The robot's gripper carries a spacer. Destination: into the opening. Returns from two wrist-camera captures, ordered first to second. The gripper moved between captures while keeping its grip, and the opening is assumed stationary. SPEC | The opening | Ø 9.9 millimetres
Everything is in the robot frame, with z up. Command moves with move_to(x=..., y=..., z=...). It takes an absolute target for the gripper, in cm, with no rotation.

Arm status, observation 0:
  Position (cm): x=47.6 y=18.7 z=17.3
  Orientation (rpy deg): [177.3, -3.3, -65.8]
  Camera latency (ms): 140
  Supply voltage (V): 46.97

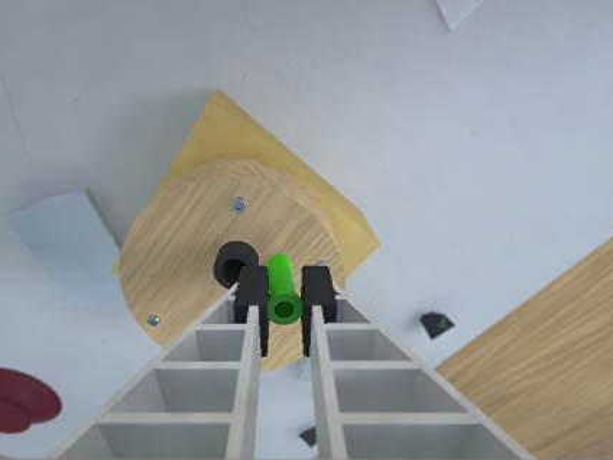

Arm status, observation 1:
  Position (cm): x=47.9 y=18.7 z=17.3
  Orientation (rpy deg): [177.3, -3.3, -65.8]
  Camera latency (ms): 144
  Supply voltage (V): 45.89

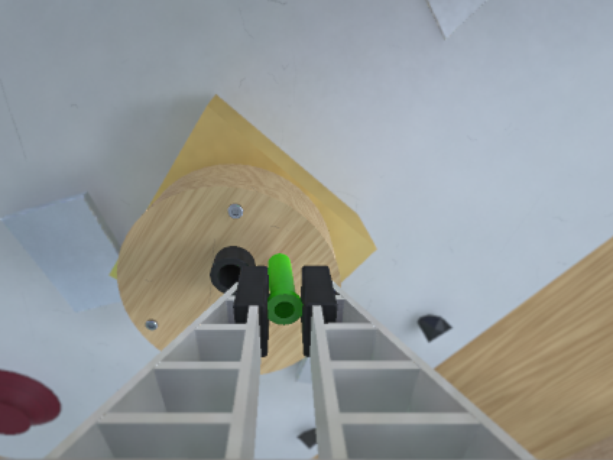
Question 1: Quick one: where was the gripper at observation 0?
x=47.6 y=18.7 z=17.3

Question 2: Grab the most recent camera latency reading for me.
144 ms

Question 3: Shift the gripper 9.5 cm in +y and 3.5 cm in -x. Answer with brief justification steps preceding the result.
Now at x=47.9 y=18.7 z=17.3
Move by x=-3.5 y=9.5 z=0.0
x: 47.9 - 3.5 = 44.4
y: 18.7 + 9.5 = 28.2
z: 17.3 + 0.0 = 17.3
Final answer: move_to(x=44.4, y=28.2, z=17.3)
